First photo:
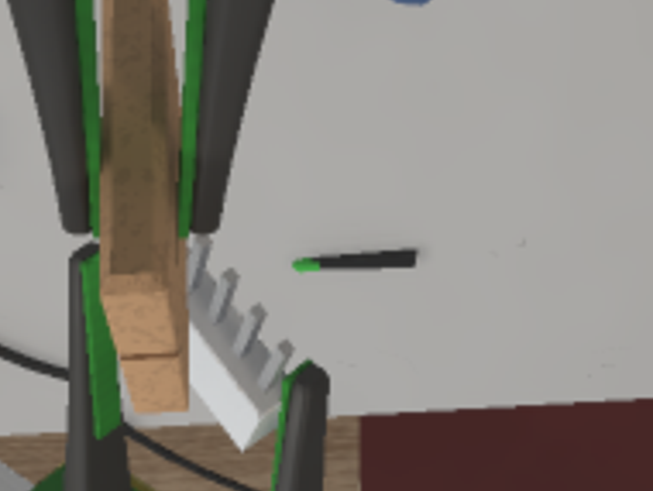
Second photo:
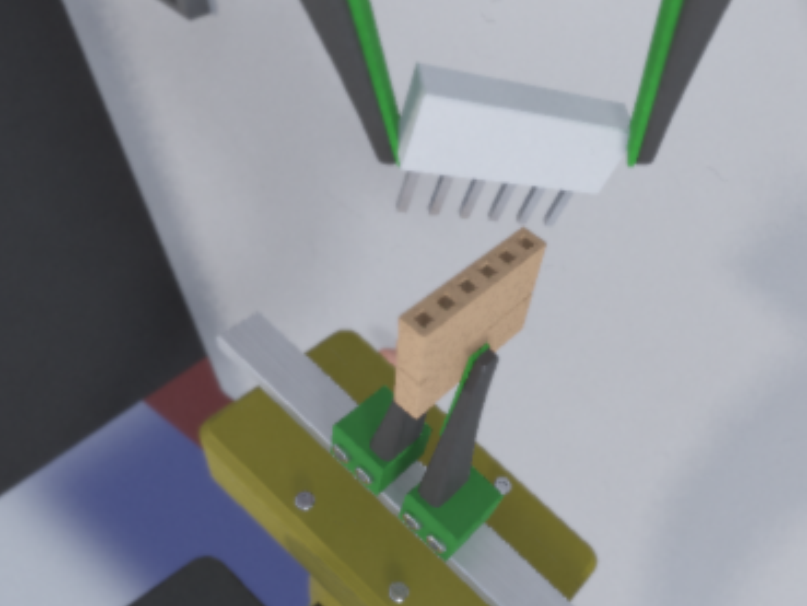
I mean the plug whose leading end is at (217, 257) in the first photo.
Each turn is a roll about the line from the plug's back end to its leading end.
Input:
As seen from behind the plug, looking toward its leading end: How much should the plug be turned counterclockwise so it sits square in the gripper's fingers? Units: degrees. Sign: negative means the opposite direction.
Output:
-13
